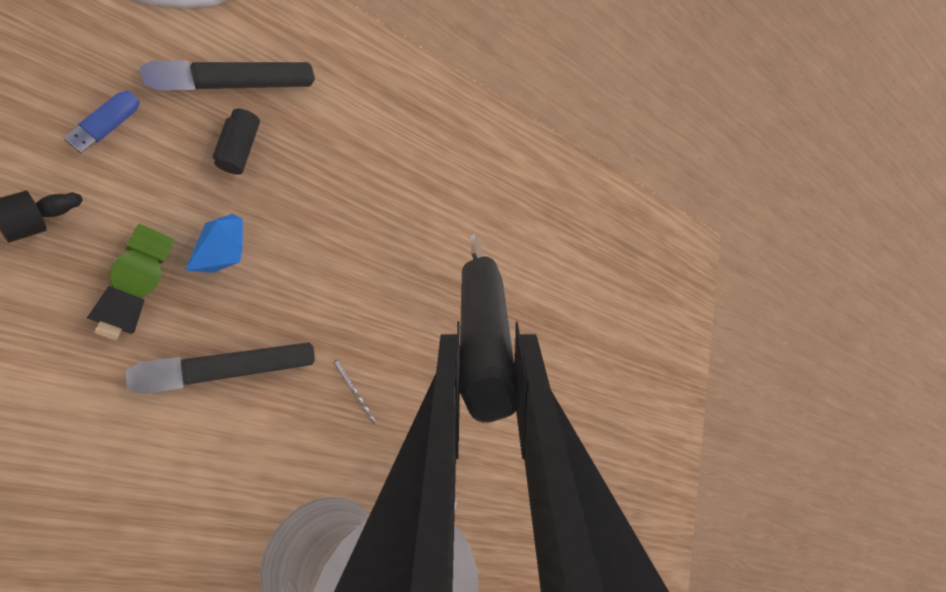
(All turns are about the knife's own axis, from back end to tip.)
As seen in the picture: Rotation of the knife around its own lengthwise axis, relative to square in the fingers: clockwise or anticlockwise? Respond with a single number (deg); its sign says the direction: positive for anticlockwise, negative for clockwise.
21
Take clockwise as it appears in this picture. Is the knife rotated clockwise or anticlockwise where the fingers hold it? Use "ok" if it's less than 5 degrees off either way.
anticlockwise
